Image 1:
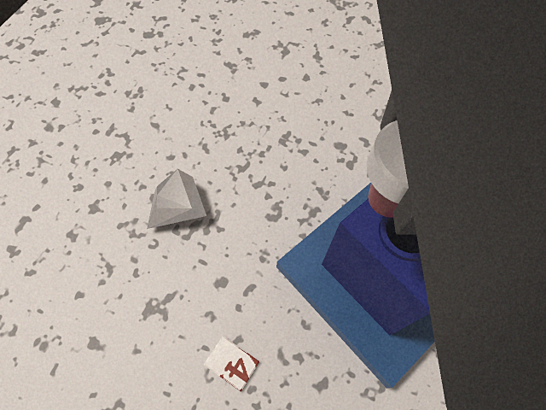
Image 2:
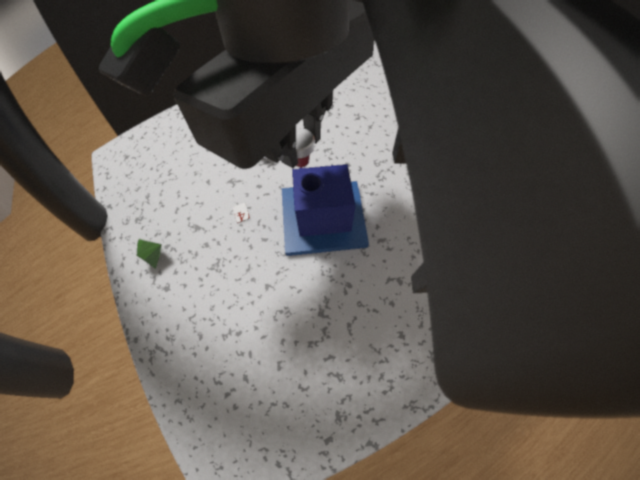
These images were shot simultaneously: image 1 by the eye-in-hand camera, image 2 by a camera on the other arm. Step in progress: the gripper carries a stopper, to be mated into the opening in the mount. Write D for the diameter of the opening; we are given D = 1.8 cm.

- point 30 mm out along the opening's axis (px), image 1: (440, 194)
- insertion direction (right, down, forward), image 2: [0.02, 0.42, 0.91]
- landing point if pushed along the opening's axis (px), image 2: (302, 173)
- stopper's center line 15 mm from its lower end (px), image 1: (401, 177)
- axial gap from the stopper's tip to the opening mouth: 18 mm
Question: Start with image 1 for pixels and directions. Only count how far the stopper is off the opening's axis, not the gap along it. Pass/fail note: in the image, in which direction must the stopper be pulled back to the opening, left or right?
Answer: Right
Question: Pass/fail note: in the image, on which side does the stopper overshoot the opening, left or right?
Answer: Left
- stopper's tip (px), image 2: (301, 161)
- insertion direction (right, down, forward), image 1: [-0.03, 0.43, 0.90]
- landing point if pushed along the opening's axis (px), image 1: (375, 219)
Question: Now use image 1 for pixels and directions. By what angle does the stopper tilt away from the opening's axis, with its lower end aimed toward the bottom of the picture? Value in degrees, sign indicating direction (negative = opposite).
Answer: 0
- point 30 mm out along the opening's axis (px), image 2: (309, 162)
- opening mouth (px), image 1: (409, 230)
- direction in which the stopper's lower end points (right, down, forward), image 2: [0.02, 0.42, 0.91]
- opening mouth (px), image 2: (310, 183)
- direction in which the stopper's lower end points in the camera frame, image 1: [-0.03, 0.43, 0.90]
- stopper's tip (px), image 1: (388, 198)
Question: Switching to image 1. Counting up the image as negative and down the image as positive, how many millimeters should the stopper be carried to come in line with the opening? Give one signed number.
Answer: +5 mm
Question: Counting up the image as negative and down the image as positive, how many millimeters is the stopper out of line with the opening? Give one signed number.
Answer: -5 mm
